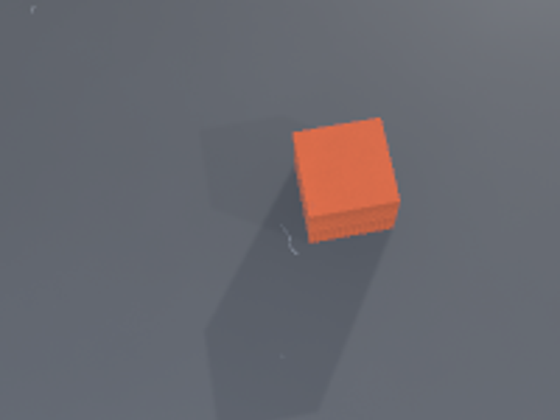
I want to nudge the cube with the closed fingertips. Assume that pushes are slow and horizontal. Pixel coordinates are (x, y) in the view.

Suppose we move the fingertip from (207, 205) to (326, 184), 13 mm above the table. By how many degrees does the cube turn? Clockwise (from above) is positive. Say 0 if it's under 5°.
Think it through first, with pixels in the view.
In the view, it goes mostly right.
The center of mass is at (344, 181).
The push's line passes through the center of mass.
Pushing right, through the center of mass, slides it with almost no turn.
Answer: 0
